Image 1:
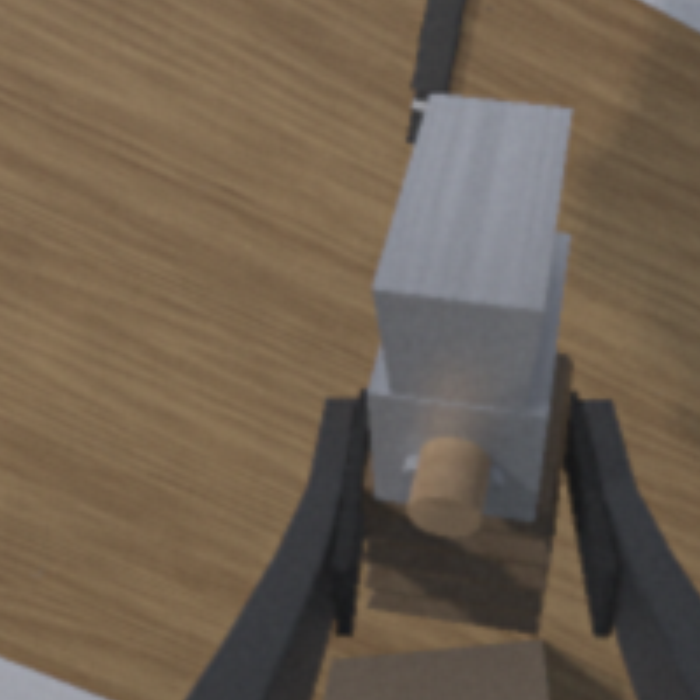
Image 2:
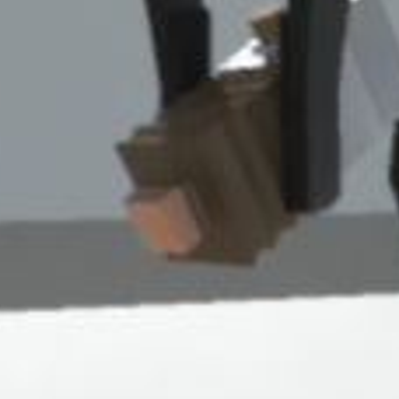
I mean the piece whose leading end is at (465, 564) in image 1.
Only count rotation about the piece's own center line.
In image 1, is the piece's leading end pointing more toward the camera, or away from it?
away
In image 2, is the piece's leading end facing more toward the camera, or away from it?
toward
